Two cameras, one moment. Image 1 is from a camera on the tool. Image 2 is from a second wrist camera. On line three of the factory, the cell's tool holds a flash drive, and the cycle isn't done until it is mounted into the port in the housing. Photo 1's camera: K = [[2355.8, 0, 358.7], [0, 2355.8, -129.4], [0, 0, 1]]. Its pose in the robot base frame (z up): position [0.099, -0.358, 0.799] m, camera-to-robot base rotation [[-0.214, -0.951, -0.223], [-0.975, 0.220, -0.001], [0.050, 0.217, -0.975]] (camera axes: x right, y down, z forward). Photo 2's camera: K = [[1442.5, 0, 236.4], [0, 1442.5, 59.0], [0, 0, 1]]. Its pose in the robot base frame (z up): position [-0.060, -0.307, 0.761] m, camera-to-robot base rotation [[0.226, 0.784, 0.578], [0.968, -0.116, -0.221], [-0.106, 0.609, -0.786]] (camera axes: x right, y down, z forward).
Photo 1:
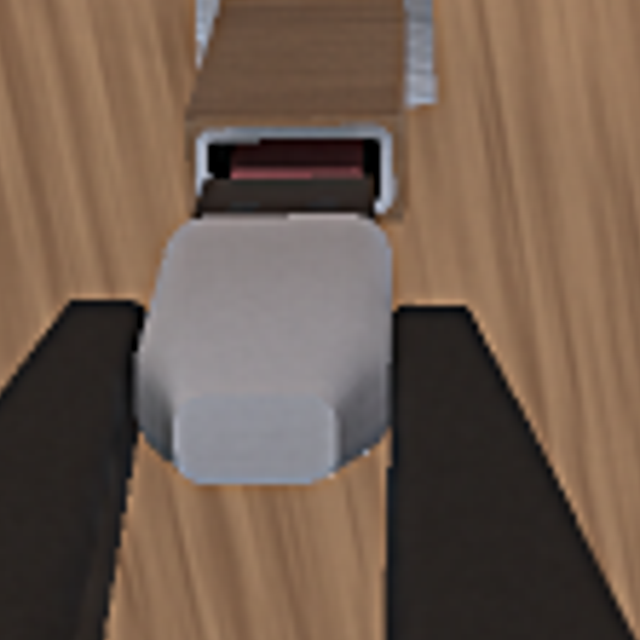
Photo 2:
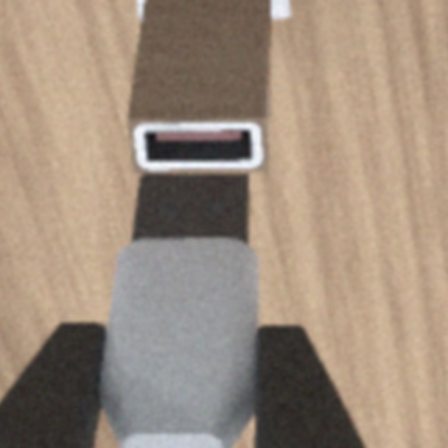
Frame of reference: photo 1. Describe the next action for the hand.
It's lined up and straight, so guide it straight in.
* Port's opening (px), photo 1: [294, 170]
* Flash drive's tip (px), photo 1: [289, 207]
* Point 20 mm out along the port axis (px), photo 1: [278, 278]
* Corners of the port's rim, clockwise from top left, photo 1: [207, 140], [379, 136], [381, 200], [210, 204]
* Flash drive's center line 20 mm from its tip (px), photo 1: [272, 325]
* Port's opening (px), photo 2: [198, 145]
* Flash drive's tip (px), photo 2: [195, 187]
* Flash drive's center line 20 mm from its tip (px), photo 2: [184, 324]
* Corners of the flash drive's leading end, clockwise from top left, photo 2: [139, 172], [248, 171], [250, 201], [142, 202]
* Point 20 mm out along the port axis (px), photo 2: [188, 273]
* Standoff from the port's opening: 7.0 mm
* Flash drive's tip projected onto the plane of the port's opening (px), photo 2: [198, 145]
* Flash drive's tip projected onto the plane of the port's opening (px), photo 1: [294, 172]
